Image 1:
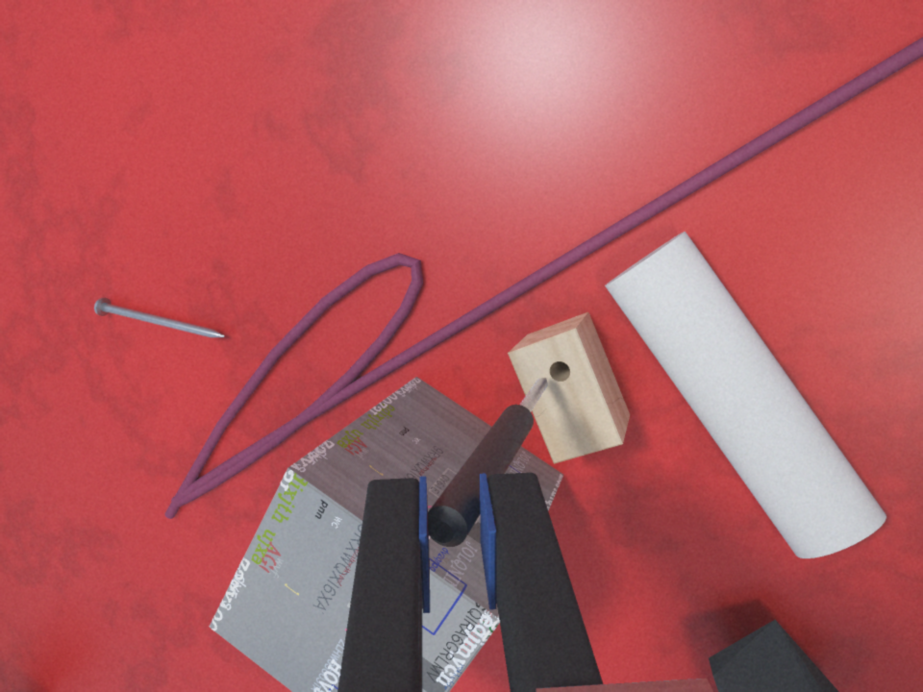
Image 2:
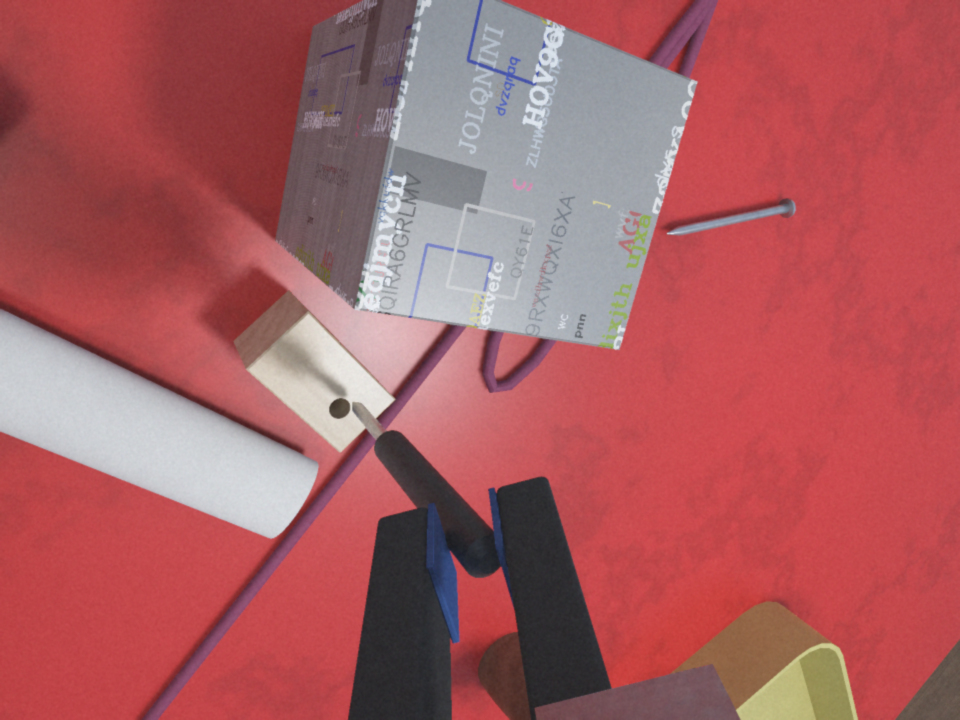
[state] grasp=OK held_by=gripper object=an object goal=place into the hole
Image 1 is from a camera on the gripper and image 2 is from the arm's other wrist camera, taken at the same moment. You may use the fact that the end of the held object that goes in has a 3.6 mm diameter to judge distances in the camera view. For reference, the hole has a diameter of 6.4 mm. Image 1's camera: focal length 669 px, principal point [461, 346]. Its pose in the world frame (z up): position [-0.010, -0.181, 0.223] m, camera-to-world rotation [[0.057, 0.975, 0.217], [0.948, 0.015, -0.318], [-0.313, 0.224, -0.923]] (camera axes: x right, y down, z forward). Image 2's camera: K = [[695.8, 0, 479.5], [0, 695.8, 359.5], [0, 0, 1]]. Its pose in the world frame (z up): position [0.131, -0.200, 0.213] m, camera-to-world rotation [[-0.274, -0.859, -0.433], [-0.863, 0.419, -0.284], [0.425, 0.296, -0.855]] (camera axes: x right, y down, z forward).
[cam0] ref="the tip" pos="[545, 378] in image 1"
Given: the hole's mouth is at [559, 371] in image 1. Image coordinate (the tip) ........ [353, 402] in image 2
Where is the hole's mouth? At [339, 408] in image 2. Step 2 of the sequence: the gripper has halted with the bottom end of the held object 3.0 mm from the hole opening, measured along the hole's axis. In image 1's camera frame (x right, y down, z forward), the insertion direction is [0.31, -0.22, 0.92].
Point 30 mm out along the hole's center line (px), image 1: [539, 401]
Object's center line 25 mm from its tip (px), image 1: [526, 406]
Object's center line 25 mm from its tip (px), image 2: [379, 432]
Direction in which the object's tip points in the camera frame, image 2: [-0.42, -0.26, 0.87]
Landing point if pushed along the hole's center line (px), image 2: [350, 398]
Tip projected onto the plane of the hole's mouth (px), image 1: [547, 375]

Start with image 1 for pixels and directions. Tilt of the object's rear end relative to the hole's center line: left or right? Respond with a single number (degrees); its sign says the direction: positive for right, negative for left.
0

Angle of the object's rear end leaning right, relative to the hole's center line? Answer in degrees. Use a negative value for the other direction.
0

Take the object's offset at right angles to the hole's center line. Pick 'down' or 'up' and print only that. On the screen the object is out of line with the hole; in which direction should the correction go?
up

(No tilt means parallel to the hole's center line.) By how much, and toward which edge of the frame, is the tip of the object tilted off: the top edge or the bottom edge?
2° toward the top edge

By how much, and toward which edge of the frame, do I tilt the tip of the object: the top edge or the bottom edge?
2° toward the bottom edge

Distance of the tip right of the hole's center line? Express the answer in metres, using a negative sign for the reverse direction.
-0.004

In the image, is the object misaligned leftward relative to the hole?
Yes

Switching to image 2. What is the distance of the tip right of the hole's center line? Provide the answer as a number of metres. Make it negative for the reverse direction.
0.003

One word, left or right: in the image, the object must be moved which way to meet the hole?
left
